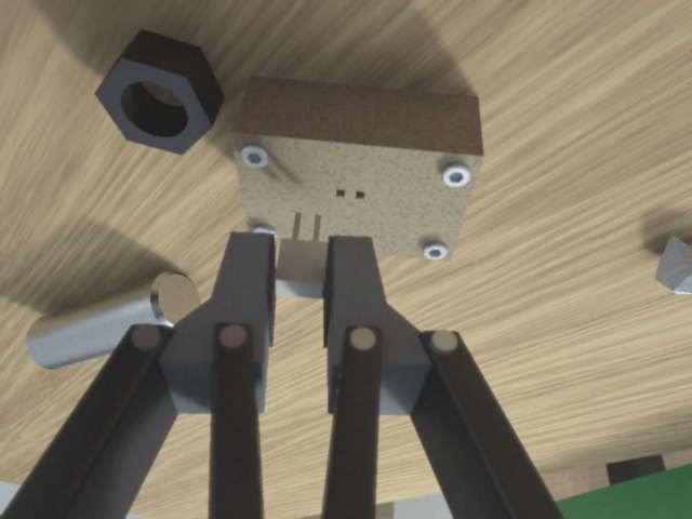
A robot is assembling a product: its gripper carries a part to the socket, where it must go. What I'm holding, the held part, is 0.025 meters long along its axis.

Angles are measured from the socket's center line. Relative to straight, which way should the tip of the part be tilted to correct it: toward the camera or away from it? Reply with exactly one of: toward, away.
toward
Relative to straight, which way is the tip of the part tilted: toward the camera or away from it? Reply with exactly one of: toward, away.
away
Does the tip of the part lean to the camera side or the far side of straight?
It leans to the far side, by 5°.
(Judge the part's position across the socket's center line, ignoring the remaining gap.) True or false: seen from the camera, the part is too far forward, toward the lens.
False
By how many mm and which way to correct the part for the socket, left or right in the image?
10 mm right
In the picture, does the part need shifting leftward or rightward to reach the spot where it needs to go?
It needs shifting rightward.
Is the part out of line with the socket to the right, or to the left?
left
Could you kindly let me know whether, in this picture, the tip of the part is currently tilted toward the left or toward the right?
The tip is tilted toward the left.
